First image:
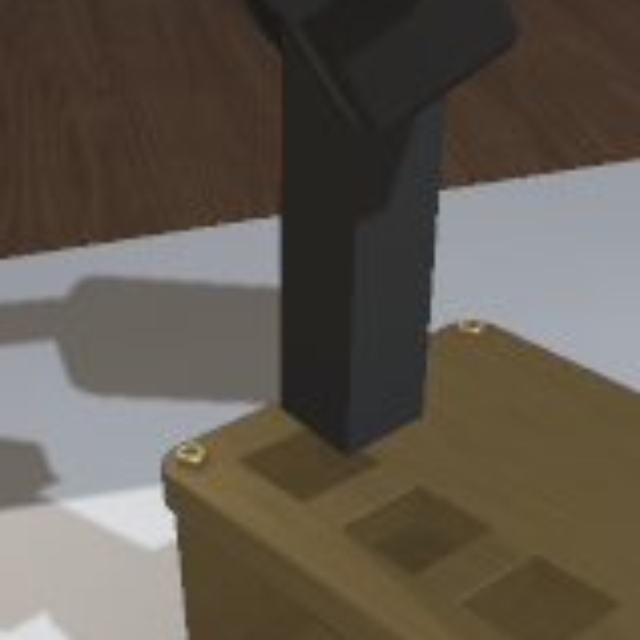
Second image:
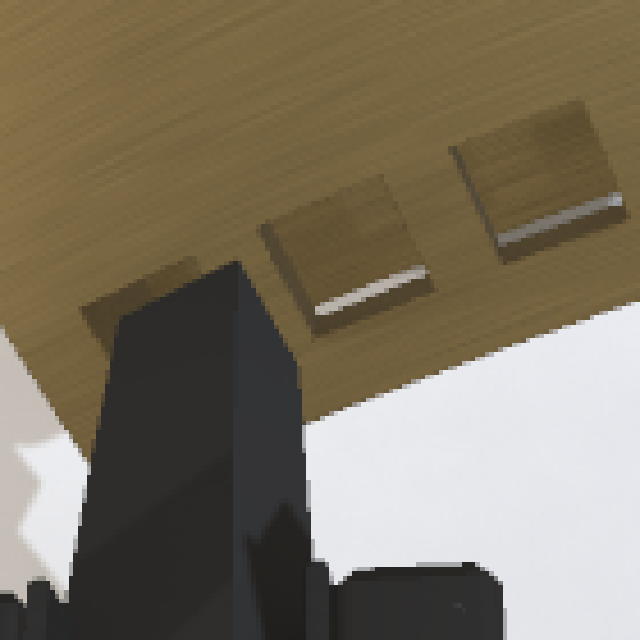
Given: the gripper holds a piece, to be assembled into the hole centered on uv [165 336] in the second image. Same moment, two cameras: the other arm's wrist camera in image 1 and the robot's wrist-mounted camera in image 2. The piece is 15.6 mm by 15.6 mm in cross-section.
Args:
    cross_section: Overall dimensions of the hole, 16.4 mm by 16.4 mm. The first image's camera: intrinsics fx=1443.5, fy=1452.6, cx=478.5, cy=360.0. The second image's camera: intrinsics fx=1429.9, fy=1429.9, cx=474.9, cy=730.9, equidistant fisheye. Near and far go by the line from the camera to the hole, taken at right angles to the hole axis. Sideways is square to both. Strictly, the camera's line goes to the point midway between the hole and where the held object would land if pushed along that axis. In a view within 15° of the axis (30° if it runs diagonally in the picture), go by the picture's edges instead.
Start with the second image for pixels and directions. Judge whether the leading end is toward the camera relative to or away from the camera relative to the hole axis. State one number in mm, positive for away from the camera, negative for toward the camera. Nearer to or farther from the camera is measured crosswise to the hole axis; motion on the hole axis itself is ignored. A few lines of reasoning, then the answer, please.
The second image: leading end at x=209, y=342, hole at x=165, y=336
The first image: leading end at x=351, y=412, hole at x=309, y=460
Let g be the gap along the axis, d the offset away from the second image's camera, and s the offset to the right in the second image
s ≈ 5.3 mm
In the second image it looks -1.3 mm out along the axis: 0.46 g + 0.89 d - 0.03 s = -1.3
In the first image it looks 7.0 mm out along the axis: 0.84 g + 0.08 d - 0.53 s = 7.0
Solving: g = 12.4 mm, d = -7.7 mm
So: -7.7
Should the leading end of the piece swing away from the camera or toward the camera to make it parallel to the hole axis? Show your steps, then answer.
Leading end at x=209, y=342
50 mm back along its center line: x=197, y=575
If it were straight, that would be at x=128, y=587
The difference has a component of 31.7 px toward the camera
At about 9.26 px/mm, that's 31.7 / 9.26 = 3.4 mm
Its tail end leans asin(3.4 / 50) = 4° that way, so its leading end points away from the camera
So: Toward
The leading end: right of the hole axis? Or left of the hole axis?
Right
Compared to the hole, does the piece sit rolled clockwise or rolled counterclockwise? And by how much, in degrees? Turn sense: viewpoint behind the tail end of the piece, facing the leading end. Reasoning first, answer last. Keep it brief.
Across its leading end, its midline runs from x=151, y=371 to x=269, y=313
Matched to the hole, that would run from x=151, y=370 to x=269, y=313
So it's rolled about 1° counterclockwise
So: Counterclockwise, 1 degree
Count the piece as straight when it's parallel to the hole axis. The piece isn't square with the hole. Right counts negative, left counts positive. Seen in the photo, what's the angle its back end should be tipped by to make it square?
6°
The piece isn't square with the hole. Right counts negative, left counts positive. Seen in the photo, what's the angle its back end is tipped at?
-6°
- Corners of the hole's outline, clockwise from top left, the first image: x=237, y=460, x=316, y=423, x=381, y=461, x=302, y=501
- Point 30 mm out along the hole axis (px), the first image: x=301, y=293
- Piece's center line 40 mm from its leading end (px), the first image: x=360, y=180
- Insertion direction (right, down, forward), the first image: [-0.02, 0.88, 0.48]
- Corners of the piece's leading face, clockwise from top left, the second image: x=119, y=318, x=238, y=258, x=299, y=366, x=183, y=422
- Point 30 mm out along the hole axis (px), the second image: x=118, y=453
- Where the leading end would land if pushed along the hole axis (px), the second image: x=224, y=299
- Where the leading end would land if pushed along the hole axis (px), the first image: x=353, y=480
